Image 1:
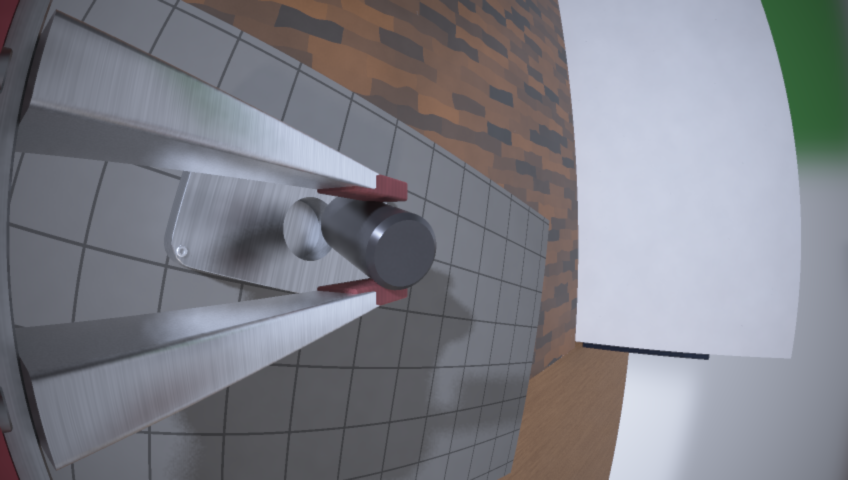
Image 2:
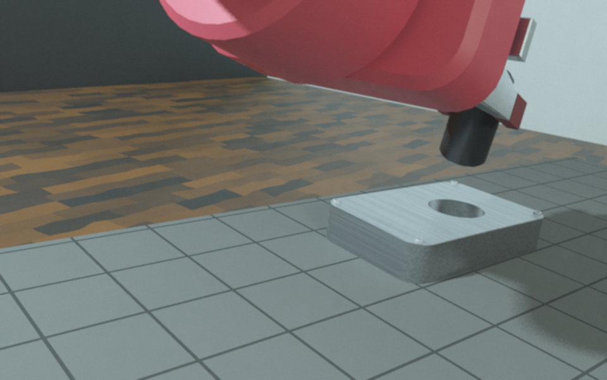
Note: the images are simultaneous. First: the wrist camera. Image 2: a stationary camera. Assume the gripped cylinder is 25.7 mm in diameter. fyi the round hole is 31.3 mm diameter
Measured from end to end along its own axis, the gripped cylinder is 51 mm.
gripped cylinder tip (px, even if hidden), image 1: [348, 222]
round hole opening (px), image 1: [311, 228]
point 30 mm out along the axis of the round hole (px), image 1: [348, 227]
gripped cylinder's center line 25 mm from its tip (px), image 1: [371, 235]
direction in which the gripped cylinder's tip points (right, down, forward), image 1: [-0.52, -0.23, 0.82]
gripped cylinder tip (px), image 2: [461, 155]
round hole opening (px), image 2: [456, 208]
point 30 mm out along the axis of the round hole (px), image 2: [465, 156]
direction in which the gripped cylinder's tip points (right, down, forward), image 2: [-0.12, 0.78, 0.61]
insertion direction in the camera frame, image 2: [-0.10, 0.95, 0.30]
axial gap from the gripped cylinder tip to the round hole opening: 29.7 mm
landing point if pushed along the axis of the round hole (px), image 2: [452, 207]
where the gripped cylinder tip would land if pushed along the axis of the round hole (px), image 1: [311, 224]
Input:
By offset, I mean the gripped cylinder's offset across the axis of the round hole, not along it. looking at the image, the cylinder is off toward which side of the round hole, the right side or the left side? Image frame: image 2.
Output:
the left side
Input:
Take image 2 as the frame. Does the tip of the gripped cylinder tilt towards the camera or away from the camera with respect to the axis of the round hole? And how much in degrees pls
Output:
19° away
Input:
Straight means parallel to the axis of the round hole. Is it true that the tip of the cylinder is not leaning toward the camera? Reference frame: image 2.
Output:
Yes
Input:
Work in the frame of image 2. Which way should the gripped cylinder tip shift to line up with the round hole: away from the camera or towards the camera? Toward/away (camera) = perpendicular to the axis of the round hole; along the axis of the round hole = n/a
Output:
towards
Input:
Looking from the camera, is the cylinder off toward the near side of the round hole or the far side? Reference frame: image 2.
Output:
Far side
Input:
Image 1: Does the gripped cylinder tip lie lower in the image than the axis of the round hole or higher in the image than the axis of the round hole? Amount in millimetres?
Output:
2.2 mm higher
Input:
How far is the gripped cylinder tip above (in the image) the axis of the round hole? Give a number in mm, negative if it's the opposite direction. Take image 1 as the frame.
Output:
+2.2
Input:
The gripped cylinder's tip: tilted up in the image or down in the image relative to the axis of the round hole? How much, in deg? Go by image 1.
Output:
12° up
